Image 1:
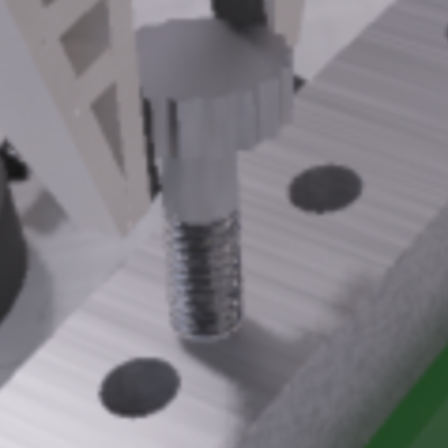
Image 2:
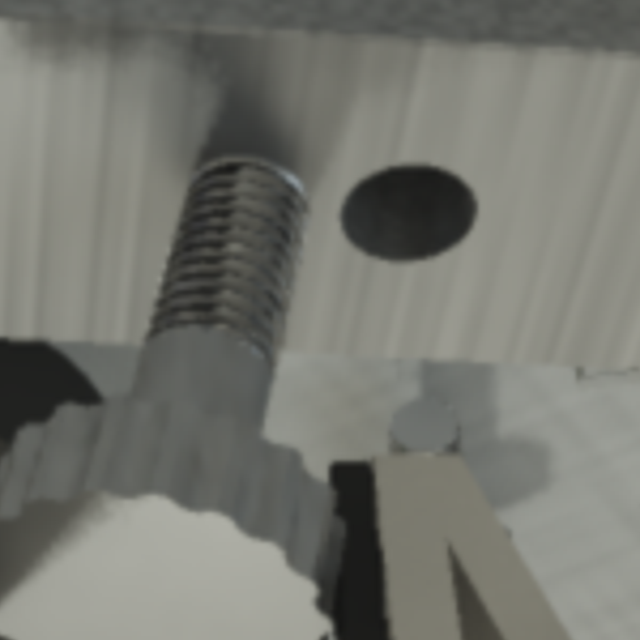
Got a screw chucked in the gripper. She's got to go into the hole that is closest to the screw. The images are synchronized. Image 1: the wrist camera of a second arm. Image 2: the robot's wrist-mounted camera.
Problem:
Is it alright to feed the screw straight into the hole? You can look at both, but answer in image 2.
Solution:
Not yet. Tilt the screw's rear end 12° right, pivoting on its tip. Move the screw 9.8 mm right and 3.5 mm to the far side. Then push it straight in.
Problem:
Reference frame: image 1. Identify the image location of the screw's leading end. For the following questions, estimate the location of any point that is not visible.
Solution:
(206, 322)
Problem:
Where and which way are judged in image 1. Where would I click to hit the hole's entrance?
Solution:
(139, 387)
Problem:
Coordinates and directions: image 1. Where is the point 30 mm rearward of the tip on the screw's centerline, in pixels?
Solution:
(194, 66)
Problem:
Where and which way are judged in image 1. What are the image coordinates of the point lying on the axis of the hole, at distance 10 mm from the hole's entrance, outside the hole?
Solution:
(121, 319)
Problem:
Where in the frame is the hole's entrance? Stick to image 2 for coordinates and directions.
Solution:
(408, 214)
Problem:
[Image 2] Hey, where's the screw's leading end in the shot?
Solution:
(249, 198)
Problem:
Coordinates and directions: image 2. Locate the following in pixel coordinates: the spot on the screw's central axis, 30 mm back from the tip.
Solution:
(151, 591)
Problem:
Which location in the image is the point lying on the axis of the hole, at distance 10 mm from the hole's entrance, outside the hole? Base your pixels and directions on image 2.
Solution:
(423, 331)
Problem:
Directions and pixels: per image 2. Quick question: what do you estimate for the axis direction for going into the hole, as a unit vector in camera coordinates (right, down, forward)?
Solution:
[-0.02, -0.71, 0.70]
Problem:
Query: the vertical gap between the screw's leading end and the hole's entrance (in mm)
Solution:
0.9 mm
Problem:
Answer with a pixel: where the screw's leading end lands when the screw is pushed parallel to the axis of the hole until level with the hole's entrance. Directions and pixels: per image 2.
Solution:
(248, 188)
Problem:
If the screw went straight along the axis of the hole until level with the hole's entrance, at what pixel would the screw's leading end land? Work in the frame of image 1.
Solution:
(208, 328)
